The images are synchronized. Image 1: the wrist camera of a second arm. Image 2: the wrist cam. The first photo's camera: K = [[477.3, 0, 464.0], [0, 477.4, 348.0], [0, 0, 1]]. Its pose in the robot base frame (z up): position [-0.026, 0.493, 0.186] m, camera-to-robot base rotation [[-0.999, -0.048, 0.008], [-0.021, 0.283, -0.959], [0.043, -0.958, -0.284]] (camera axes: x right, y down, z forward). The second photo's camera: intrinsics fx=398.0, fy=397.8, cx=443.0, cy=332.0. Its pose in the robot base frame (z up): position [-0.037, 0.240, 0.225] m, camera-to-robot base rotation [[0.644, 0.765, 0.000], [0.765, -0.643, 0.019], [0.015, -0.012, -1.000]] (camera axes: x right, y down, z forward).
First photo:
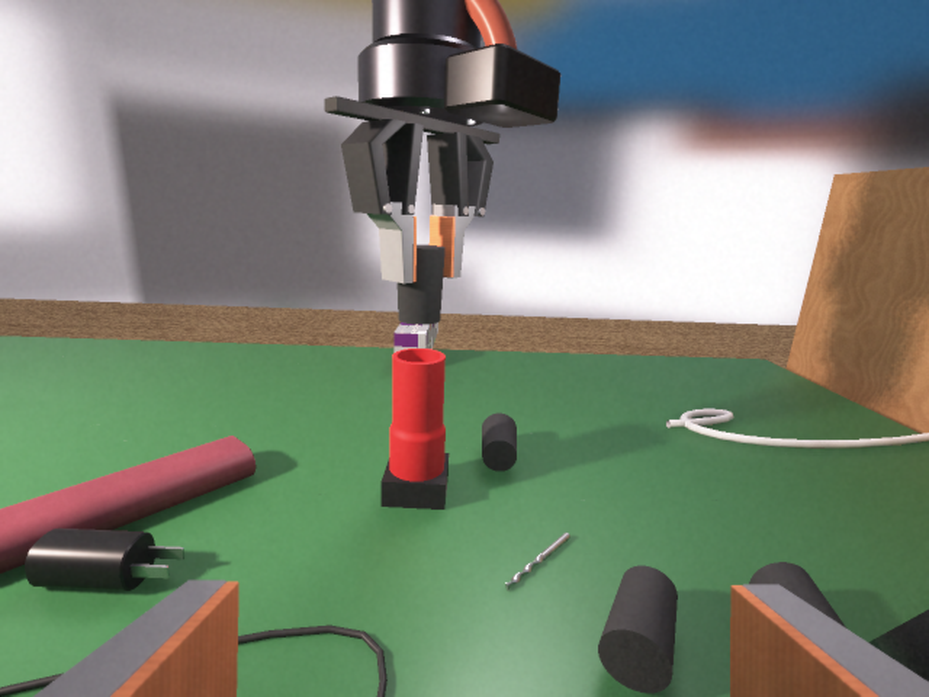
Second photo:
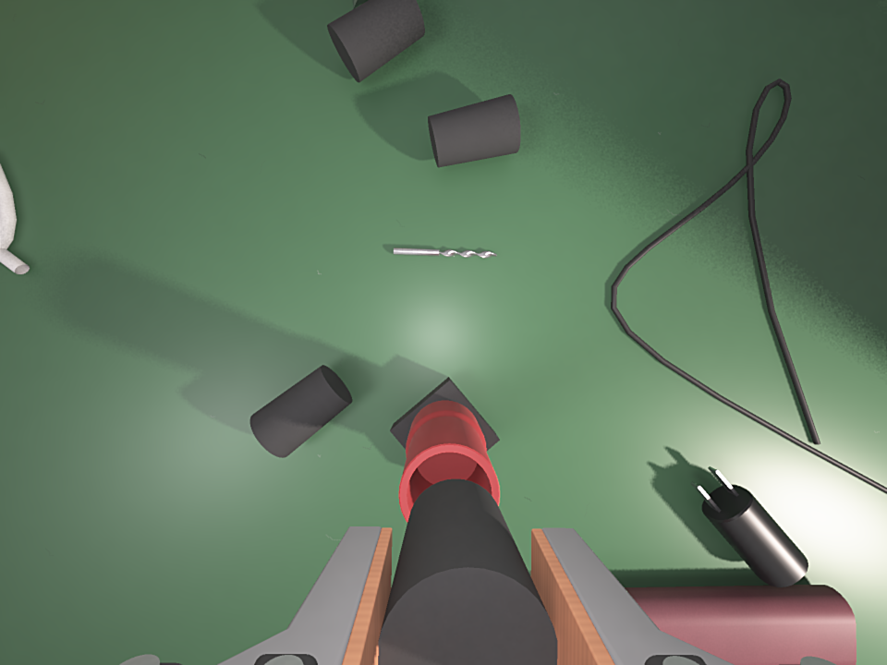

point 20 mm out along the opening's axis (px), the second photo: (451, 523)
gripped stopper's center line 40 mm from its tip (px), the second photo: (466, 642)
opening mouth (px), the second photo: (449, 494)
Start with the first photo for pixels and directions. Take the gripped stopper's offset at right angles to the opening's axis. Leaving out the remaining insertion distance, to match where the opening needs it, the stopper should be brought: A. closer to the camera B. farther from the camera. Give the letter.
B
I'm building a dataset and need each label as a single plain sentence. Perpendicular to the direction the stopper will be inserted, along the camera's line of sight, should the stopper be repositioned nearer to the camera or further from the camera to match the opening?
It should be repositioned further from the camera.
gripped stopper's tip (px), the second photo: (455, 526)
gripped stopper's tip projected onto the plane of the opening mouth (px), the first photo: (418, 356)
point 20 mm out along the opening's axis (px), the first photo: (419, 324)
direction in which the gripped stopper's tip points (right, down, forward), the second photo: [-0.01, 0.01, 1.00]
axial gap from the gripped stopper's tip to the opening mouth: 23 mm
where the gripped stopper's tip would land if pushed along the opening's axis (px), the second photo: (452, 492)
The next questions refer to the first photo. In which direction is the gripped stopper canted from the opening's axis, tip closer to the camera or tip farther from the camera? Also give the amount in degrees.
0°
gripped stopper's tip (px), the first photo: (419, 319)
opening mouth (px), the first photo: (419, 355)
